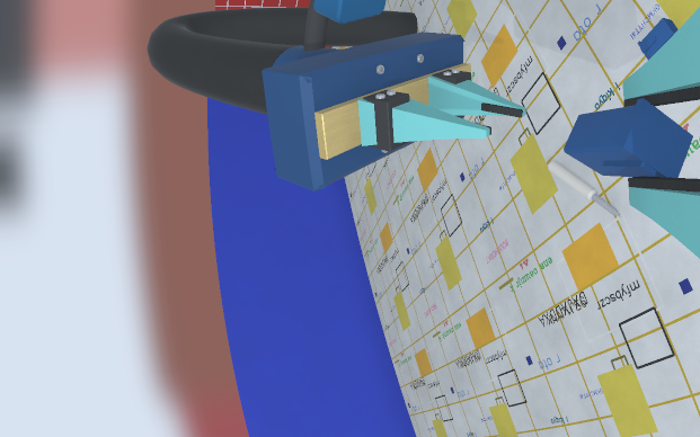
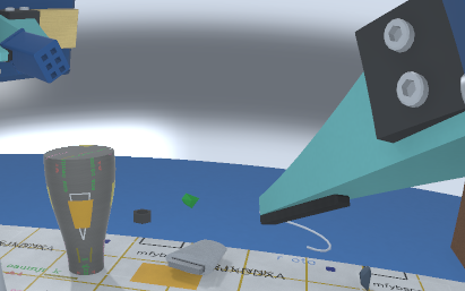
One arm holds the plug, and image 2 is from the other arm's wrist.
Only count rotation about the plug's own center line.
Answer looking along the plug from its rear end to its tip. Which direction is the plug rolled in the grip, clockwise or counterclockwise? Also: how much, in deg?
31 degrees clockwise

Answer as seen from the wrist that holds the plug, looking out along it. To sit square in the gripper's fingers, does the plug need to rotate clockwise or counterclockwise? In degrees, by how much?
31 degrees counterclockwise

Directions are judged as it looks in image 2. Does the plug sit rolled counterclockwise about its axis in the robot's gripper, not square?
yes

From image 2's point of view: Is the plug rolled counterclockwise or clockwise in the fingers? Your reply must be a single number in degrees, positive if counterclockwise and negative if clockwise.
31
